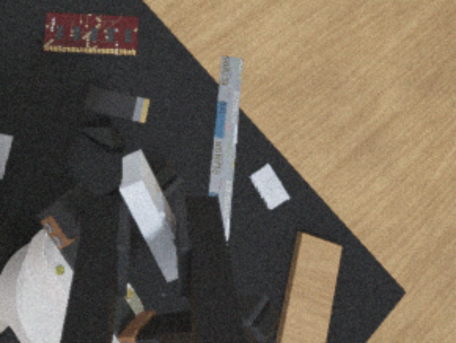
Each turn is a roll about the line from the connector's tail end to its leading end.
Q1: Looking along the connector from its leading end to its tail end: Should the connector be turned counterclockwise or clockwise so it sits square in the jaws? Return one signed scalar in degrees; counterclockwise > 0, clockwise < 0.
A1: 25

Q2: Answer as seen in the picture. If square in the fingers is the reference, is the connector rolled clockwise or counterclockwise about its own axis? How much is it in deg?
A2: 25° counterclockwise

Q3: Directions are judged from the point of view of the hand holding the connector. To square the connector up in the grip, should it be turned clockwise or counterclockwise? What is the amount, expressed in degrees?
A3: 25° clockwise
